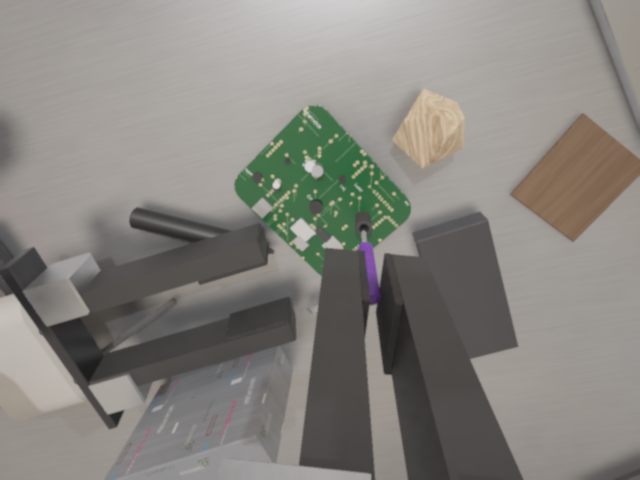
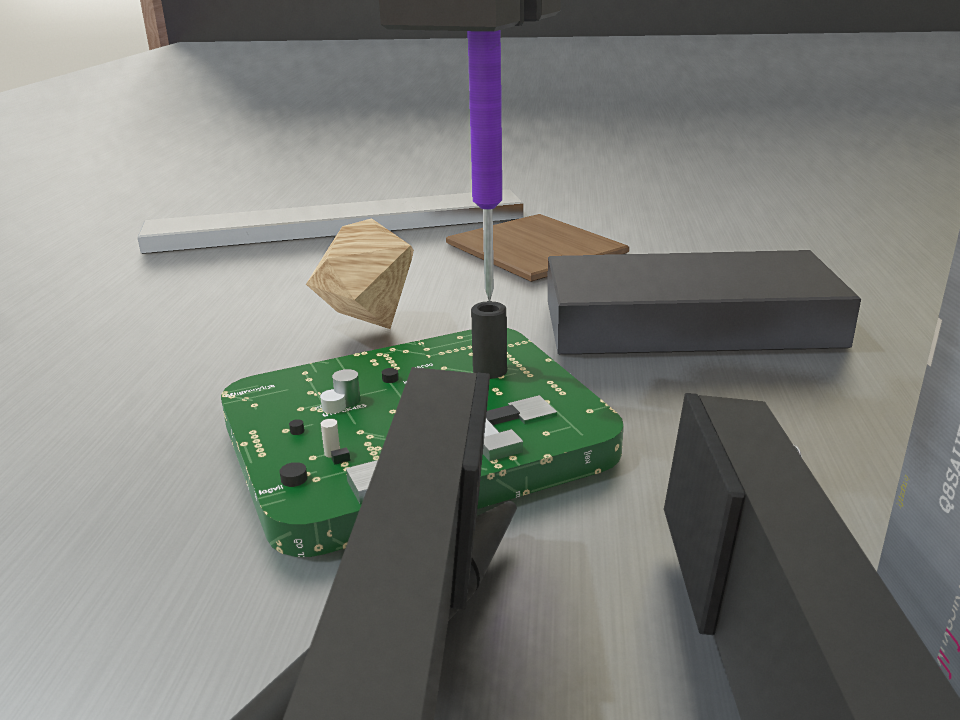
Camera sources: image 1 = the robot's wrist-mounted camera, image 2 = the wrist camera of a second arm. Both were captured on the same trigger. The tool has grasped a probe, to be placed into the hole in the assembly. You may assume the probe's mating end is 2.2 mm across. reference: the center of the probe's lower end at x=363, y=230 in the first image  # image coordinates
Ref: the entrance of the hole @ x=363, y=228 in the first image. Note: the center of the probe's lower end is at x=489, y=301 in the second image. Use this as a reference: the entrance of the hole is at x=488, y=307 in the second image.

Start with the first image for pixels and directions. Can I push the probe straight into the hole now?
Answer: Yes. It's lined up and straight, so slide it straight in.
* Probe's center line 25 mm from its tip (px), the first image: x=365, y=249
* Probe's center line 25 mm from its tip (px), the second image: x=487, y=196
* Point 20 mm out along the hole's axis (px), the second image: x=487, y=225
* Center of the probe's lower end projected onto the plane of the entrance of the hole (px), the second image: x=489, y=308
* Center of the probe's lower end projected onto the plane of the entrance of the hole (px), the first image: x=363, y=229
